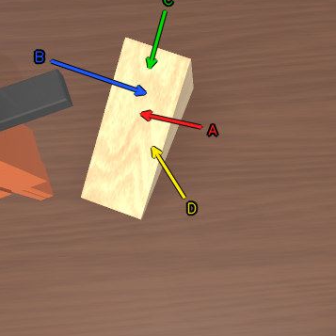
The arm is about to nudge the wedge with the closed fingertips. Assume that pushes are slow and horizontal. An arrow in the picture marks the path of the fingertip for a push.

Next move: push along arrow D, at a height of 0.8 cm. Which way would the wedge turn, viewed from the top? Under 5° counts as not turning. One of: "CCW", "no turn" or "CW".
CW
